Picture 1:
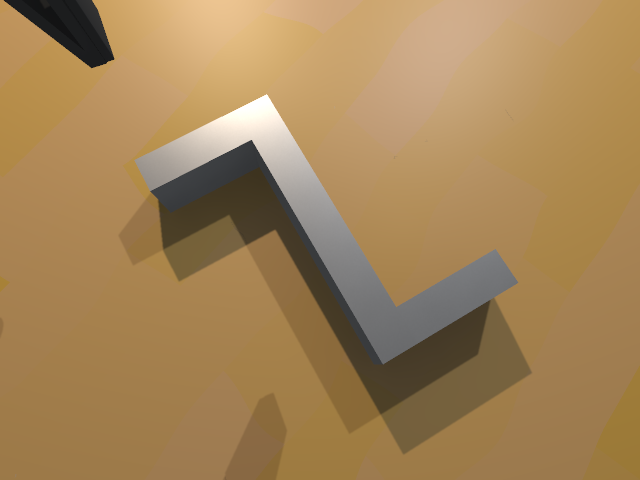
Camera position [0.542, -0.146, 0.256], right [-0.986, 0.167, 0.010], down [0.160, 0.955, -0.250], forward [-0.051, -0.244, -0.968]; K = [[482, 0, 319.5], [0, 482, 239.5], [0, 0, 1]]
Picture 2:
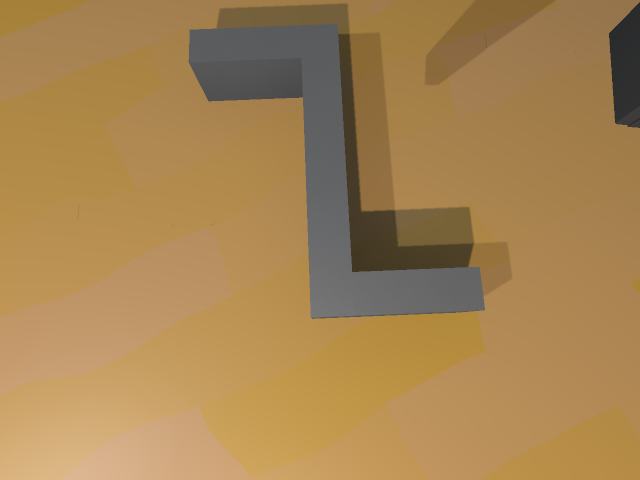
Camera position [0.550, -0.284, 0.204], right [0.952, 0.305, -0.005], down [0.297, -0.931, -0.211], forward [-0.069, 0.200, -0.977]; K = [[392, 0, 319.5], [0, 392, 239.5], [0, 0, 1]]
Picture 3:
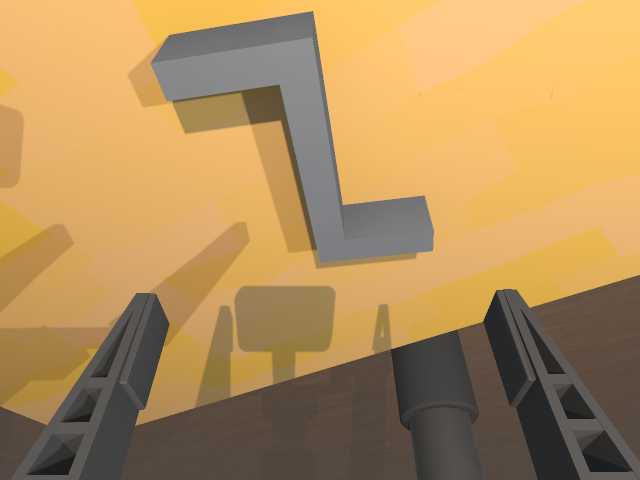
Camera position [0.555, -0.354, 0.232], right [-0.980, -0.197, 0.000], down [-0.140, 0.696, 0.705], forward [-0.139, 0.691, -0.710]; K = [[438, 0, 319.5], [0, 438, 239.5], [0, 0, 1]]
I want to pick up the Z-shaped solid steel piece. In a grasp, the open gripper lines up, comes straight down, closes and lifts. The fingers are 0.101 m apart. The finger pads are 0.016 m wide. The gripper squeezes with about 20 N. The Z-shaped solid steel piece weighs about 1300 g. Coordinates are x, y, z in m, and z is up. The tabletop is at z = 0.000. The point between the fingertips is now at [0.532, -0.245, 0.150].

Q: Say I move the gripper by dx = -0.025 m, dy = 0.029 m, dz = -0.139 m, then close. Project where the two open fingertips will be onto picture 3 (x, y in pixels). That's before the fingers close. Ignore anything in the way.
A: [269, 150] and [440, 147]

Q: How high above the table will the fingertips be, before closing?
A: 0.011 m

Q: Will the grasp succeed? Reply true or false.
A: true

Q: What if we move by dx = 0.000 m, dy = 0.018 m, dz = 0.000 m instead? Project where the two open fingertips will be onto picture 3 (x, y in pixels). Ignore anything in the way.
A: [166, 339] and [464, 336]

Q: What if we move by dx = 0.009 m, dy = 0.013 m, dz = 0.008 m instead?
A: [130, 349] and [450, 346]

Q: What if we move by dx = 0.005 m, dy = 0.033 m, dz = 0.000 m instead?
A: [154, 360] and [434, 357]

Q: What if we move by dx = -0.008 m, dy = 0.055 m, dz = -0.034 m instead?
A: [207, 320] and [428, 318]

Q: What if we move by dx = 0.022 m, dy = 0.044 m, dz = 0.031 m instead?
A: [77, 456] and [388, 455]

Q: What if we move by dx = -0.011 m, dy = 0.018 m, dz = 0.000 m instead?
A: [198, 342] and [493, 340]

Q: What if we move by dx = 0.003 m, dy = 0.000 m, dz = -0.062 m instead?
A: [195, 184] and [441, 181]

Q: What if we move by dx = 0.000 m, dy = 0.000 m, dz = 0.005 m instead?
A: [159, 323] and [493, 319]
